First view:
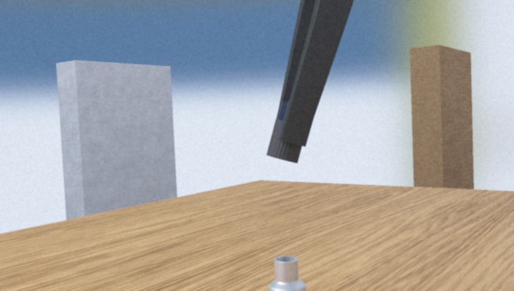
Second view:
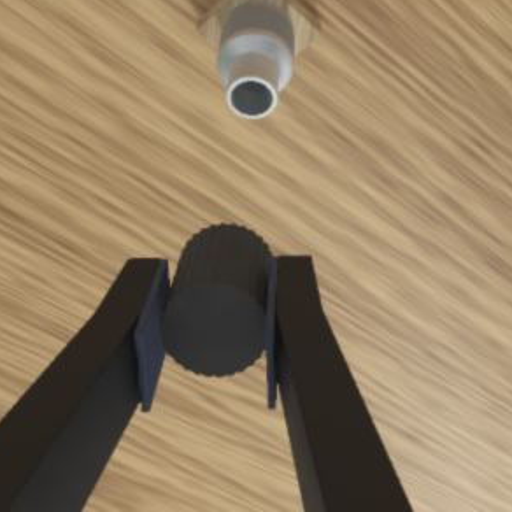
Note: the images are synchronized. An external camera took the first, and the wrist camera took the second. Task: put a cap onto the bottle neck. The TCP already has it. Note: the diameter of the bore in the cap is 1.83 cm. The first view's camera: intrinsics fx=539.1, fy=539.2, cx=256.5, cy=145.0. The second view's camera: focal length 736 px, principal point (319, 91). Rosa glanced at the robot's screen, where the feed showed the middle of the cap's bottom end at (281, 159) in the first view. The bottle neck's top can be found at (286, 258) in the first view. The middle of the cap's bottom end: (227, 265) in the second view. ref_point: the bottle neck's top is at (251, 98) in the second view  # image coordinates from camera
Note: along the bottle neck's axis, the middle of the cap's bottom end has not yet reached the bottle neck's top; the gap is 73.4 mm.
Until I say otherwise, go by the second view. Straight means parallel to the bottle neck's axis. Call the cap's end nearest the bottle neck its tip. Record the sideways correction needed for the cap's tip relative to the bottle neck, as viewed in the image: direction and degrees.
Left, 2°

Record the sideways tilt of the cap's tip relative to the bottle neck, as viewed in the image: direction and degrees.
Right, 2°

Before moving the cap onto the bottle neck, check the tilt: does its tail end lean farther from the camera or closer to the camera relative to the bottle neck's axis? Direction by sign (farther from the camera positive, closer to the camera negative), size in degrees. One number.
-17

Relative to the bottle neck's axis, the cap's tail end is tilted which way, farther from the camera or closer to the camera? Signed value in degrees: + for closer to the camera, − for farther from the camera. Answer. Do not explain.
17

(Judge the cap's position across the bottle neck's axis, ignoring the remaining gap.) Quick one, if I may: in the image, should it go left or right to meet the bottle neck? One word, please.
right

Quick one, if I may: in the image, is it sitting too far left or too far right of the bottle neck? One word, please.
left

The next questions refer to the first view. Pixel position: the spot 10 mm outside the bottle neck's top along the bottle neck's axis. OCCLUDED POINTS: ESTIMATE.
(285, 245)

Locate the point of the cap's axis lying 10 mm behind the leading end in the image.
(285, 145)

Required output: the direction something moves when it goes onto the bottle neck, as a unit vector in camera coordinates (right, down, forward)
[0.04, 1.00, 0.05]

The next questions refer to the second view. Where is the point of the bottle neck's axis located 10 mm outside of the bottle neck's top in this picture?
(249, 116)

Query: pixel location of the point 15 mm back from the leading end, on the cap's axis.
(220, 299)

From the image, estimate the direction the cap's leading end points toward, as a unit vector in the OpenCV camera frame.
[-0.02, -0.29, 0.96]

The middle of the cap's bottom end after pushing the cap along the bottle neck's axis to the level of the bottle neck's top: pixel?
(246, 97)

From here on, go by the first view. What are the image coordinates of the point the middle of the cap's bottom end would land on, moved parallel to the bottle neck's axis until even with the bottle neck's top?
(286, 258)
